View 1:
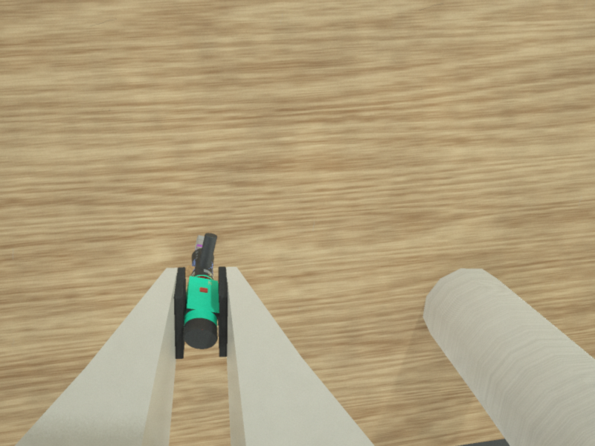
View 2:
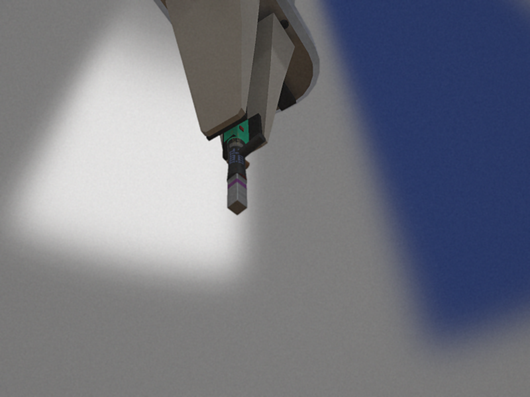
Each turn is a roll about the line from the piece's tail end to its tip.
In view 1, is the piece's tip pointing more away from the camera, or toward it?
Away
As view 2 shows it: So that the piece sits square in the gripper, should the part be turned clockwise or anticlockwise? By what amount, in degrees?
Clockwise, 12 deg
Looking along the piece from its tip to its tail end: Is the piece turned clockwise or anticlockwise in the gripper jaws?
Anticlockwise
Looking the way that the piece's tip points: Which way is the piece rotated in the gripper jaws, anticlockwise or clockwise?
Clockwise
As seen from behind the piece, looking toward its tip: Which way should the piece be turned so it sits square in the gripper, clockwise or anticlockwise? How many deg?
Anticlockwise, 12 deg
